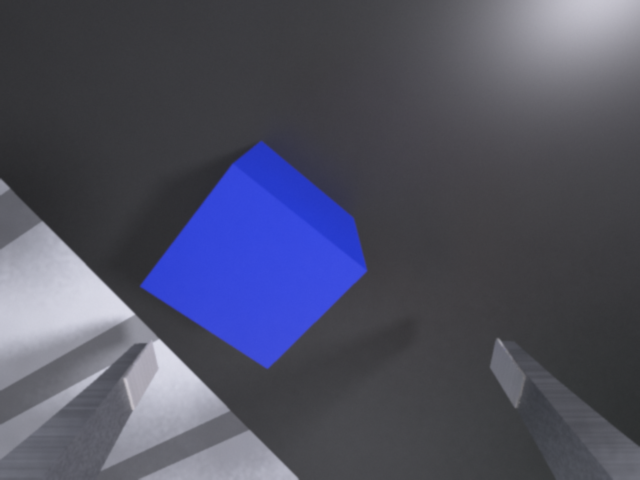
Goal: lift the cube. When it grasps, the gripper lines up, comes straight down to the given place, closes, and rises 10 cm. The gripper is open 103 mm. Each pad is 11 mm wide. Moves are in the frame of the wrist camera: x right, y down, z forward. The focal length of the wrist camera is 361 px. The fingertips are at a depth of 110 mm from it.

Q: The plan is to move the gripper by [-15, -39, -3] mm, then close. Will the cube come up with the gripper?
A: Yes.

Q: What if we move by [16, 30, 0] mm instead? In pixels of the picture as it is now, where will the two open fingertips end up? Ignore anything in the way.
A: [207, 452] and [545, 451]

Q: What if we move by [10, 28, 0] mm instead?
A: [188, 446] and [525, 445]
